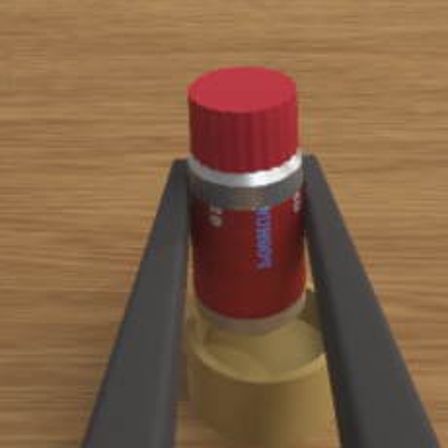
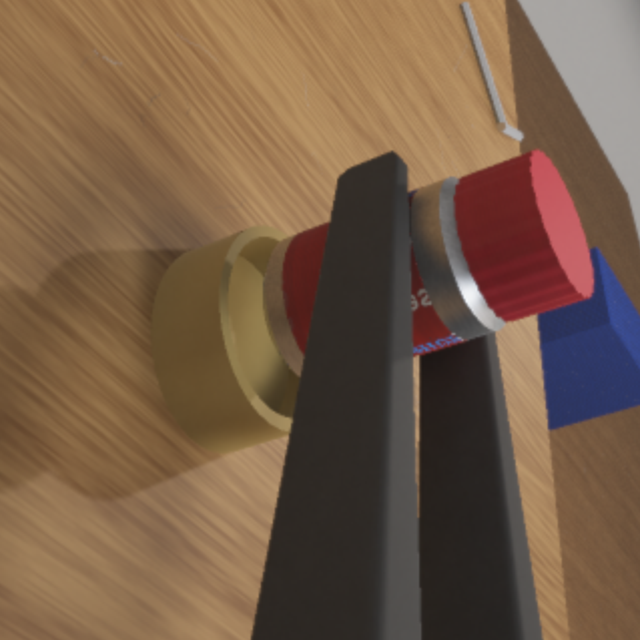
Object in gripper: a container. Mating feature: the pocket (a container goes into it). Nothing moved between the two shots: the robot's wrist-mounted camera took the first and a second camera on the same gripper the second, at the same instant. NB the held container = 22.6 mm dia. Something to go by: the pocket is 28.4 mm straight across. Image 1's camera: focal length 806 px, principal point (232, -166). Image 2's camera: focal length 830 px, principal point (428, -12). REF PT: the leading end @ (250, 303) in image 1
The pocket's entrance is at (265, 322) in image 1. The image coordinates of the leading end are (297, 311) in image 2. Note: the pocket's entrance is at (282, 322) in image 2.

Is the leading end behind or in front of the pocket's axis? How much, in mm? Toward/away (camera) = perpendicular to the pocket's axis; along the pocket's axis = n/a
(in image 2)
In front, 3.2 mm

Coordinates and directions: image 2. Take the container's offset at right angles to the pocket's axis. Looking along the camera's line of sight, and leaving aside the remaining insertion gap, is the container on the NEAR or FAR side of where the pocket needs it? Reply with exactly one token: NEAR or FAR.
NEAR
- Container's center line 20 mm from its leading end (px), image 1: (246, 210)
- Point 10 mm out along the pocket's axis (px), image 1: (264, 276)
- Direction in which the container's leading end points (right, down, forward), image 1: [0.04, 0.99, 0.11]
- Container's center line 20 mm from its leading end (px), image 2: (407, 273)
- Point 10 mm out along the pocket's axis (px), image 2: (334, 304)
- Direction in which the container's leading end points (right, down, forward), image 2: [-0.88, 0.39, 0.28]
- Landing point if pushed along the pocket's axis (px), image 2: (270, 321)
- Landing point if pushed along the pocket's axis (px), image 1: (250, 327)
